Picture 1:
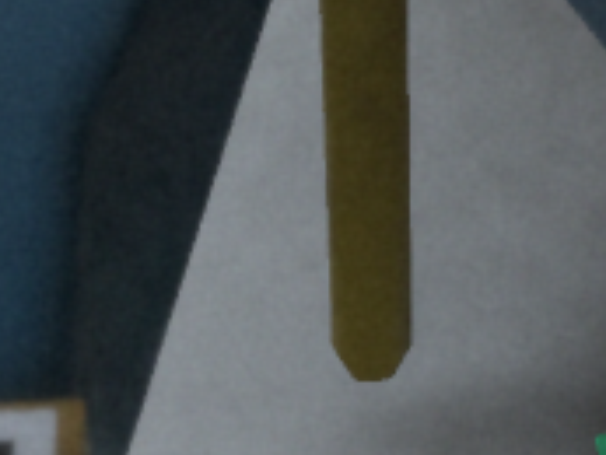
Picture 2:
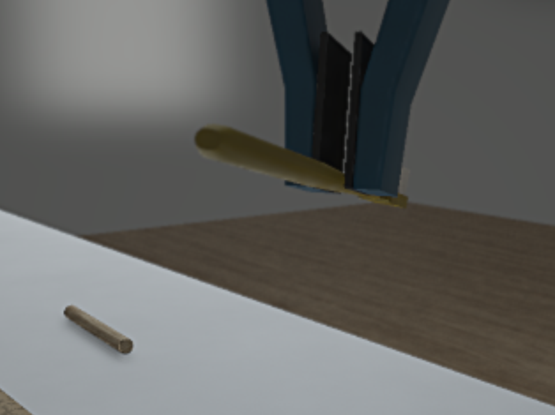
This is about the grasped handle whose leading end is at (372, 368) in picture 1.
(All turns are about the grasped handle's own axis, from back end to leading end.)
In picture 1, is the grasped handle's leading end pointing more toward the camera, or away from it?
away
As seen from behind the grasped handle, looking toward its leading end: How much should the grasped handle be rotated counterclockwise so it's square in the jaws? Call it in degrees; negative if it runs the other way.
-6.8
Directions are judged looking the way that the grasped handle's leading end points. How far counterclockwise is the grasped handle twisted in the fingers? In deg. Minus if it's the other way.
6.8
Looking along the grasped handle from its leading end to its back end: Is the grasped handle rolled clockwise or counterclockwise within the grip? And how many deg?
clockwise, 6.8°
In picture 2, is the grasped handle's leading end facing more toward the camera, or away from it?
toward
